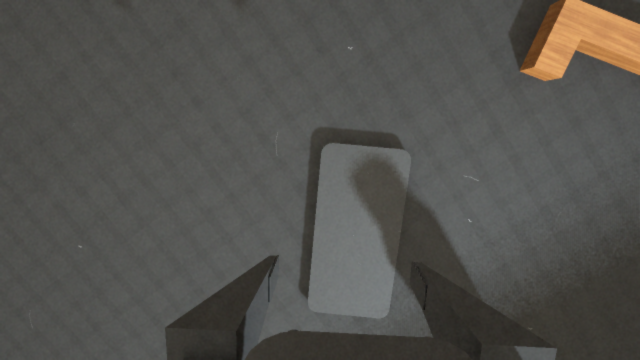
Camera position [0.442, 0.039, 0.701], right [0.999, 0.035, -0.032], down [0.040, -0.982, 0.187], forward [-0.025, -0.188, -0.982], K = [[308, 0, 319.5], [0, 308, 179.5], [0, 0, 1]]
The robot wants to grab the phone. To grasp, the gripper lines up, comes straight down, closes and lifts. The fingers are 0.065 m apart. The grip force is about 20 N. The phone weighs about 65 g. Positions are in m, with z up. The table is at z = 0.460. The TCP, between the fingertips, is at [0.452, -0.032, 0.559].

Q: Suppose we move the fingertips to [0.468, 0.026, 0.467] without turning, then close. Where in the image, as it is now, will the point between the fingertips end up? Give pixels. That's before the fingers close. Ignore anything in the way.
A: [362, 139]

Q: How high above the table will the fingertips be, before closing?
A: 0.007 m

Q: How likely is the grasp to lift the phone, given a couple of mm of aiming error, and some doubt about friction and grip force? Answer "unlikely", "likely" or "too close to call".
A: unlikely

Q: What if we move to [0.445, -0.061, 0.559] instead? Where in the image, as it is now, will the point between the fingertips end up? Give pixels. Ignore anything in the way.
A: [328, 320]

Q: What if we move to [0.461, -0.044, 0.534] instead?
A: [357, 268]
